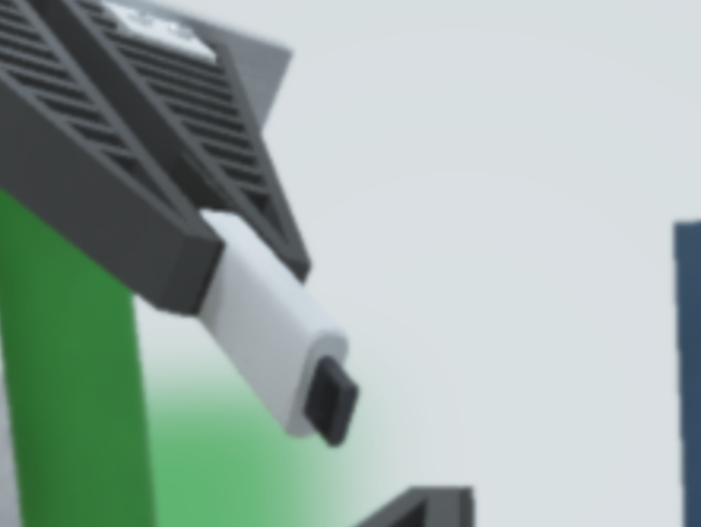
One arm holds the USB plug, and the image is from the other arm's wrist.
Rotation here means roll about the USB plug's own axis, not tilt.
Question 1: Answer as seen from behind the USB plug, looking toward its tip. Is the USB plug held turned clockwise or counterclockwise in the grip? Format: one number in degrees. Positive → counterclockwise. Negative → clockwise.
-8
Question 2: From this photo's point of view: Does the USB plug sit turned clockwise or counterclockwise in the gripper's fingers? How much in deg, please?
8° counterclockwise
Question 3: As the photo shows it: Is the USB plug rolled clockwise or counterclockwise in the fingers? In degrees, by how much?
8° counterclockwise
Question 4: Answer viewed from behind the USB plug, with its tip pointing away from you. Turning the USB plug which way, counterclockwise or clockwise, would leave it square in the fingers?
counterclockwise
